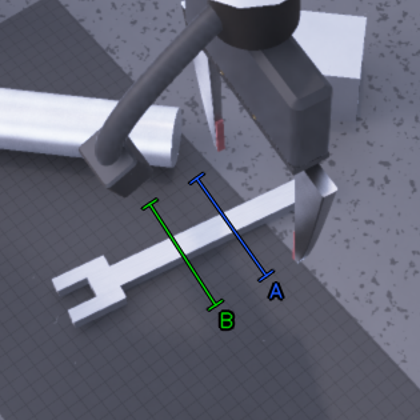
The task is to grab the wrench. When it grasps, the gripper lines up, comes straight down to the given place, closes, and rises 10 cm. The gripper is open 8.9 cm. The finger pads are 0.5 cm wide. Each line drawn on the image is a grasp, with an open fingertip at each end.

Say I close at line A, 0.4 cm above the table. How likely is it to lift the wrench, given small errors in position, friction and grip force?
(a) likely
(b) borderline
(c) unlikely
a
